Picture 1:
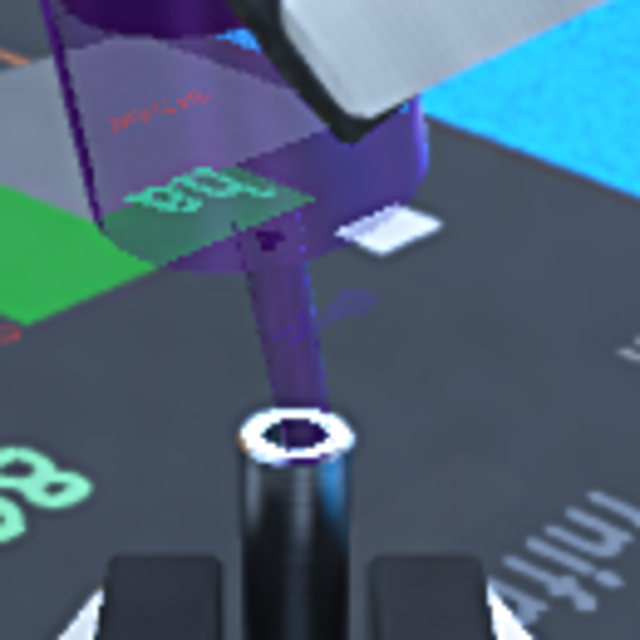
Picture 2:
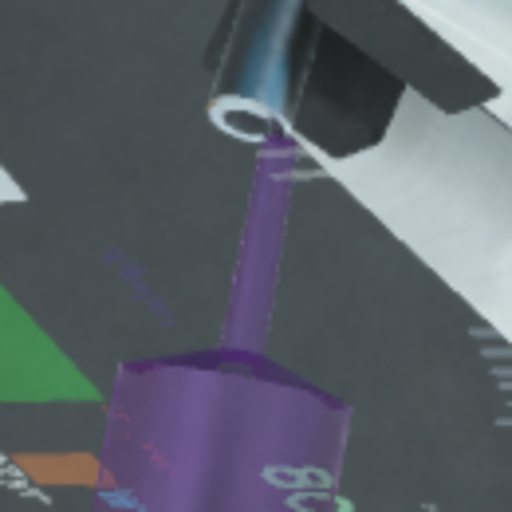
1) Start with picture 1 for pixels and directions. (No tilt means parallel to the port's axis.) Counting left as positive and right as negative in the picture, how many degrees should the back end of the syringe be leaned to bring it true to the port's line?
-8.4°

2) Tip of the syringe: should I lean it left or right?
Left.

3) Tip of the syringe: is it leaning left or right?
Right.

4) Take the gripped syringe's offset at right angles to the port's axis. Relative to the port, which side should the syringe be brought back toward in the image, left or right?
Left

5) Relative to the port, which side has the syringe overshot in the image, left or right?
Right

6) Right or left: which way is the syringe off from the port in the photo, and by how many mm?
Right, 1.0 mm

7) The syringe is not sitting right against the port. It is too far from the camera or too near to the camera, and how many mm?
Too near to the camera, by 3.1 mm.

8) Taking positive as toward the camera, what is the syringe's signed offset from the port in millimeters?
+3.1 mm

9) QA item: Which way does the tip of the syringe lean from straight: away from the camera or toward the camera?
The tip leans 11.7° away from the camera.

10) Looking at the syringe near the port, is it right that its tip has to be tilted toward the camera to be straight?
Yes
